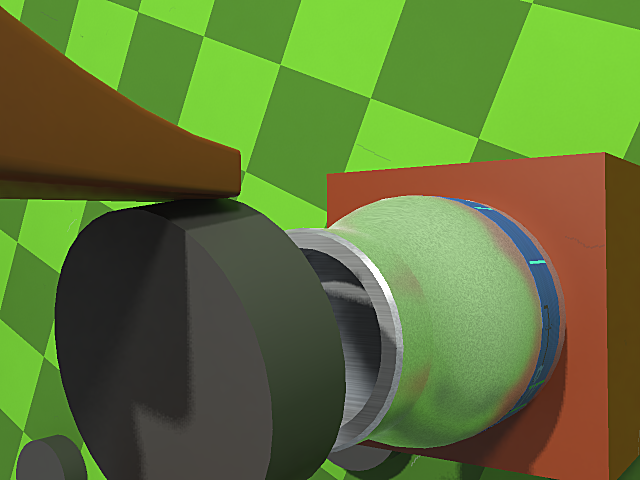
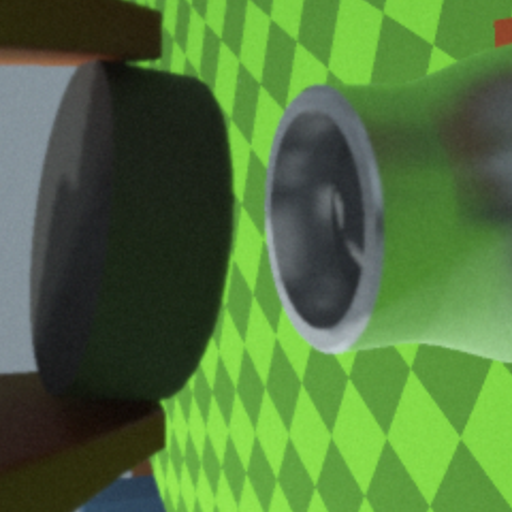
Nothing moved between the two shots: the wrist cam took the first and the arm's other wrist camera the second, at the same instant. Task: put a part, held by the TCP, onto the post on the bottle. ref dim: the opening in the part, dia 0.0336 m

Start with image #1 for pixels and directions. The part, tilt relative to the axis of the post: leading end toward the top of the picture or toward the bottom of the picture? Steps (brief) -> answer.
Leading end at (226,346)
10 mm back along its center line: (163,369)
If it were straight, that would be at (167,356)
The difference has a component of 12.5 px toward the bottom of the picture
At about 8.81 px/mm, that's 12.5 / 8.81 = 1.4 mm
Its back end leans asin(1.4 / 10) = 8° that way, so its leading end points toward the top of the picture
So: up
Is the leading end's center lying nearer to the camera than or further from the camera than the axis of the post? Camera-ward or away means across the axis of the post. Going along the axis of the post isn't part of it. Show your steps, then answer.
Image #1: leading end at (226,346), post at (300,340)
Image #2: leading end at (165,237), post at (312,219)
Let g be the gap along the axis, d the offset away from image #1's camera, and s the offset downward in image #1
s ≈ -1.1 mm
In image #1 it looks 9.3 mm out along the axis: 0.6 g + 0.8 d + 0.01 s = 9.3
In image #2 it looks 17.0 mm out along the axis: 0.91 g - 0.41 d + 0.02 s = 17.0
Solving: g = 17.9 mm, d = -1.8 mm
So: nearer
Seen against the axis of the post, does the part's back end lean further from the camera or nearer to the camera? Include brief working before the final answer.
Leading end at (226,346)
10 mm back along its center line: (163,369)
If it were straight, that would be at (167,356)
The difference has a component of 7.0 px further from the camera
At about 6.08 px/mm, that's 7.0 / 6.08 = 1.2 mm
Its back end leans asin(1.2 / 10) = 7° that way, so its leading end points nearer to the camera
So: further
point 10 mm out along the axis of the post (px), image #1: (257,348)
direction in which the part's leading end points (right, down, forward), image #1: [0.64, -0.16, 0.75]
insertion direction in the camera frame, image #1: [0.58, 0.00, 0.82]
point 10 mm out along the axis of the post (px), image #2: (234,224)
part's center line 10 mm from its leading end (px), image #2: (81,227)
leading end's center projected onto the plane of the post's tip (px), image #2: (306,229)
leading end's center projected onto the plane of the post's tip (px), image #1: (309,331)
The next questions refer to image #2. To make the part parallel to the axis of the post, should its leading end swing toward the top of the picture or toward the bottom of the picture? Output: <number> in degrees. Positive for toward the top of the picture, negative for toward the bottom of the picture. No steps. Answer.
+8
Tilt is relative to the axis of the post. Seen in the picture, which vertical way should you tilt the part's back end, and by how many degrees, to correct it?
Down, 8°
